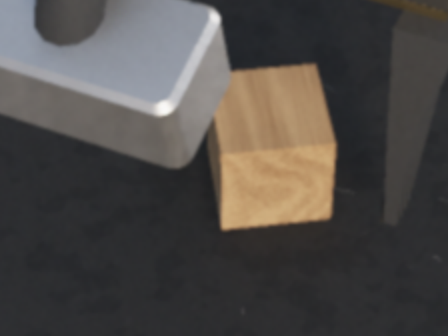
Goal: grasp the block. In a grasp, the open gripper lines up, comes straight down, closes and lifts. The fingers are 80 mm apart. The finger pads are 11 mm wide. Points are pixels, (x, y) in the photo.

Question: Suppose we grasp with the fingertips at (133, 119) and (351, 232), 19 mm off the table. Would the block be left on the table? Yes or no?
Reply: Yes
